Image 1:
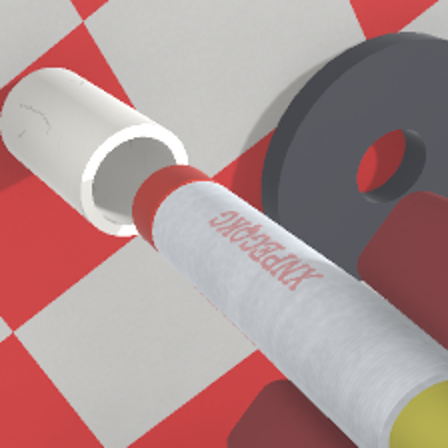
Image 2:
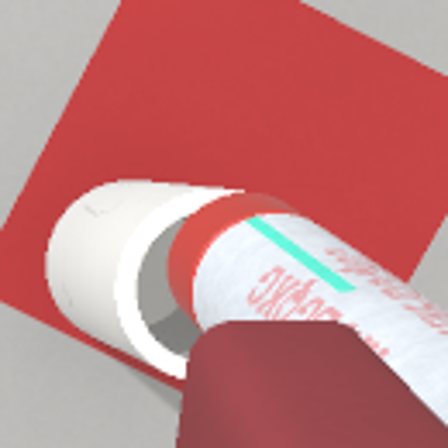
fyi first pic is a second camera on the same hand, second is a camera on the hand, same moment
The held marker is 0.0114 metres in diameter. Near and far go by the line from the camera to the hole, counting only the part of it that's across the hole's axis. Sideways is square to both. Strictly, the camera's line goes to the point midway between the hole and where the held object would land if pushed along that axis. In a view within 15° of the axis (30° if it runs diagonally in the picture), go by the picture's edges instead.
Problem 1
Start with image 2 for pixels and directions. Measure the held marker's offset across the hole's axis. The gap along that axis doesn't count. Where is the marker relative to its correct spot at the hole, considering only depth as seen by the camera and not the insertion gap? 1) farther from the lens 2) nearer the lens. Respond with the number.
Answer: 2

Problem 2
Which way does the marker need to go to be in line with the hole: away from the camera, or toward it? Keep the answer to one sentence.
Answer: It needs to go away from the camera.

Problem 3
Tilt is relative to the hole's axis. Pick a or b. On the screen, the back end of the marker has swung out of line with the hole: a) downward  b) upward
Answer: a

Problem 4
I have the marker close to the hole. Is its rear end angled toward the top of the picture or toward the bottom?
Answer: Bottom

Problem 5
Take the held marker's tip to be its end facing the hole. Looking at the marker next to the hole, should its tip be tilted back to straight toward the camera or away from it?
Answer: Its tip should be tilted back away from the camera.

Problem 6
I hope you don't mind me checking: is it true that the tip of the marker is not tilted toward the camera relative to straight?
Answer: No

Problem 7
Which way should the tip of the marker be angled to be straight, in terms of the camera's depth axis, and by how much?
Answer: Away from the camera, 2°

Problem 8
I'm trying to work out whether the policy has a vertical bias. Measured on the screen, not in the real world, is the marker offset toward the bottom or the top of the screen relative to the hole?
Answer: Top

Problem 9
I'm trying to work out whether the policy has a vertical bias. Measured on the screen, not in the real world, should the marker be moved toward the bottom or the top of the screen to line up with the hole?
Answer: Bottom

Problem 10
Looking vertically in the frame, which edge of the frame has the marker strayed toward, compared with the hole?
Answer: The top edge
